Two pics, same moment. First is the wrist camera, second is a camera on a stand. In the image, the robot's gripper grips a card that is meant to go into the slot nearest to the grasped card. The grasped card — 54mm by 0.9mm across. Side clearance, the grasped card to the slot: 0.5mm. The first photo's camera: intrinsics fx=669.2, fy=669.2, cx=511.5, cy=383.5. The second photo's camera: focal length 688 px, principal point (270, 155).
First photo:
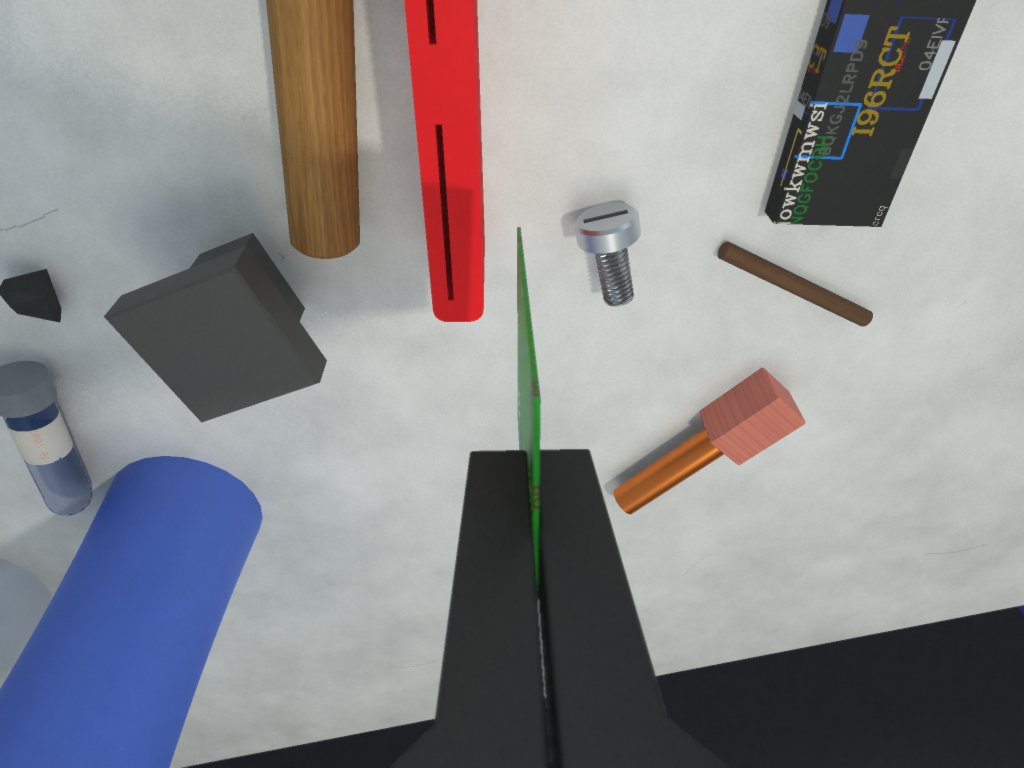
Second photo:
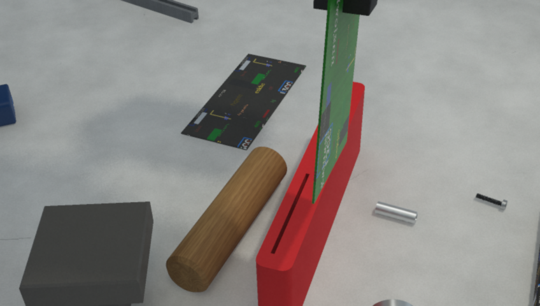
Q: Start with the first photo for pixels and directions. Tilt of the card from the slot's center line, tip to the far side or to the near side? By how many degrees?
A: Far side, 11°
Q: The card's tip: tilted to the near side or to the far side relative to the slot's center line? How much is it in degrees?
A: Far side, 11°
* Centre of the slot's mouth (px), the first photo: (445, 220)
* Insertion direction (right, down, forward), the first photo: [-0.02, -0.63, 0.78]
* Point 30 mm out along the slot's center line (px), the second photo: (291, 160)
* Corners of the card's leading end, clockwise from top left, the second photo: (343, 143), (345, 143), (315, 202), (312, 201)
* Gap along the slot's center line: 39.6 mm
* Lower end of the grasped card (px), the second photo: (330, 170)
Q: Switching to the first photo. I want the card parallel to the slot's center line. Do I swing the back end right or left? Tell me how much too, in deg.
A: Right, 1°
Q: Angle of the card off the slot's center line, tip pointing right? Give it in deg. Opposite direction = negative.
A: +1
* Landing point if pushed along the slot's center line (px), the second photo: (327, 239)
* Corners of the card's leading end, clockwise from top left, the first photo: (516, 232), (520, 232), (520, 416), (517, 416)
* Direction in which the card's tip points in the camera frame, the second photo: [-0.04, 0.88, 0.47]
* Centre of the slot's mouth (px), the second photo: (291, 211)
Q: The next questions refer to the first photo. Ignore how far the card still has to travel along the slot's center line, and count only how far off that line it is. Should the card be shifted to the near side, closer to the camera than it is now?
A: Yes
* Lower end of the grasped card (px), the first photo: (519, 330)
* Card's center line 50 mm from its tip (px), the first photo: (526, 432)
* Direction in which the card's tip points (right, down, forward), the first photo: [-0.02, -0.46, 0.89]
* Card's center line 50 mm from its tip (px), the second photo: (341, 52)
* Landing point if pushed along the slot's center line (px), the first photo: (515, 256)
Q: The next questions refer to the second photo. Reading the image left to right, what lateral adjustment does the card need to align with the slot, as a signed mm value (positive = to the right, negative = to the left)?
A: -16.5 mm
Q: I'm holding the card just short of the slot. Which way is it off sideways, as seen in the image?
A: Right.
